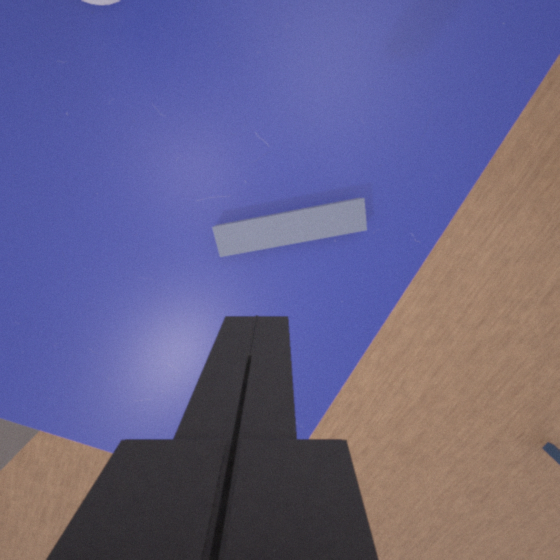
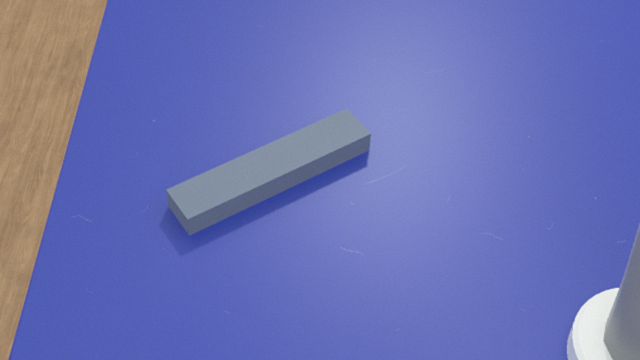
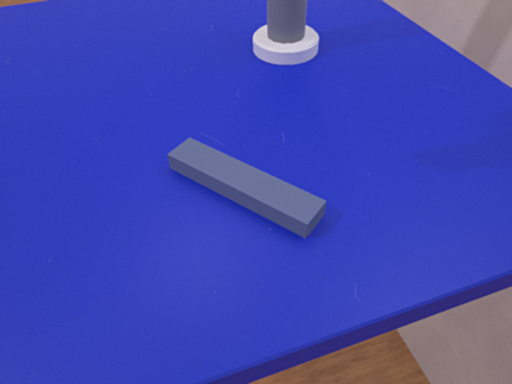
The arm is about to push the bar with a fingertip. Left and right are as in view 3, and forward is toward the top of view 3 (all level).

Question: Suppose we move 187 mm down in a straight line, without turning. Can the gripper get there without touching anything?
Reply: No
